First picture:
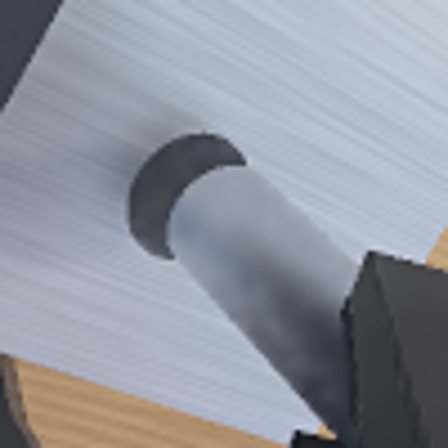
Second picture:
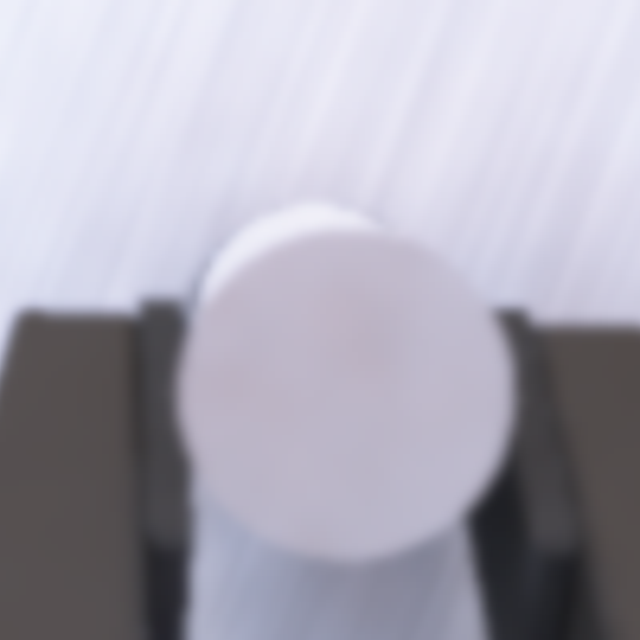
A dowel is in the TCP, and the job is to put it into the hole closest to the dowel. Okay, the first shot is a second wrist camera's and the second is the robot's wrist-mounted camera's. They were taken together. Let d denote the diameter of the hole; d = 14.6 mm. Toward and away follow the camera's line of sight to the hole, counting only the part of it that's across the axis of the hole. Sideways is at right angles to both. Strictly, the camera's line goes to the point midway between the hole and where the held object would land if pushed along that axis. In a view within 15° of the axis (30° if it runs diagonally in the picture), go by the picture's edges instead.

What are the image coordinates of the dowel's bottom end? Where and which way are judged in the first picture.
(222, 220)

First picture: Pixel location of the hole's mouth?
(189, 197)

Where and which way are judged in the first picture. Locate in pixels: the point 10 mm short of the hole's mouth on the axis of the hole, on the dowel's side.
(235, 239)

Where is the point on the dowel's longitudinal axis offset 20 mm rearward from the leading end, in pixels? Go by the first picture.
(320, 320)

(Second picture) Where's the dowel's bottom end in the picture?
(314, 322)

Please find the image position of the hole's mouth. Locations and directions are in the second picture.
(316, 336)

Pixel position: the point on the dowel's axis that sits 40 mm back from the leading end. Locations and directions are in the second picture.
(339, 378)

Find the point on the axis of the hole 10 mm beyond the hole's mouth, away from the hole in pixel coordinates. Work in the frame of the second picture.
(310, 347)

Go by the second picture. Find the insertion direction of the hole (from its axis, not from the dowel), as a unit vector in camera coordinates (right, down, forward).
[0.07, -0.06, 1.00]

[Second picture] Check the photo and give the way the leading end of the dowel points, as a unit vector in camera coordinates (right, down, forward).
[0.01, -0.06, 1.00]

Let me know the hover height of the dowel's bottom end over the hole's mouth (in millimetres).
5.4 mm

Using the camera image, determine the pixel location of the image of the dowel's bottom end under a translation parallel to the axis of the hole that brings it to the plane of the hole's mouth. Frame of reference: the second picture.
(317, 317)

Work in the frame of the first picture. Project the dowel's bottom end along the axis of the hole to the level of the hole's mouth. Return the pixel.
(198, 198)

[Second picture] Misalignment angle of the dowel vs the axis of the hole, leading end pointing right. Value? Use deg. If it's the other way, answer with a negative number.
-3

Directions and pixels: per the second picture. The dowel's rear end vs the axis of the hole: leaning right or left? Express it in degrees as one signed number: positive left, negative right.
-3

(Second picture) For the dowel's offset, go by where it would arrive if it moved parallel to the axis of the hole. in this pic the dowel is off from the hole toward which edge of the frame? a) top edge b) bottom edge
a
